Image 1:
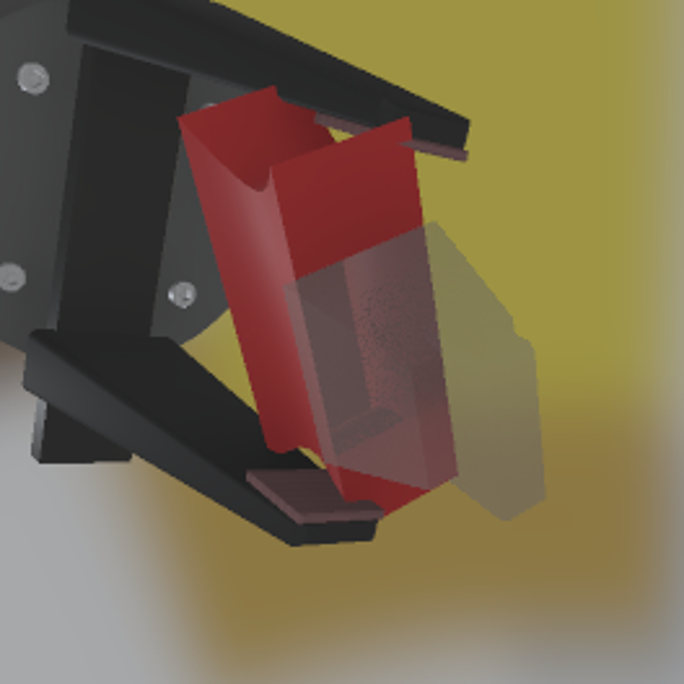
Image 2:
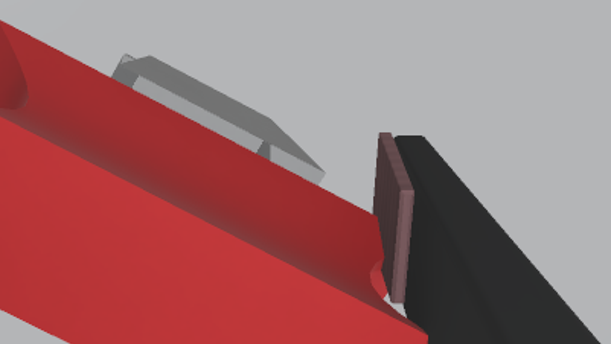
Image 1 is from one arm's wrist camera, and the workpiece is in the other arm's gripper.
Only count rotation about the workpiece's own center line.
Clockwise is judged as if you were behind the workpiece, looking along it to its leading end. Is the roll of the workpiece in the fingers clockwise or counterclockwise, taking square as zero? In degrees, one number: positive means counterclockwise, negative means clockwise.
-28

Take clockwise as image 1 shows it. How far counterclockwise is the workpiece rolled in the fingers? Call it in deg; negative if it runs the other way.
28
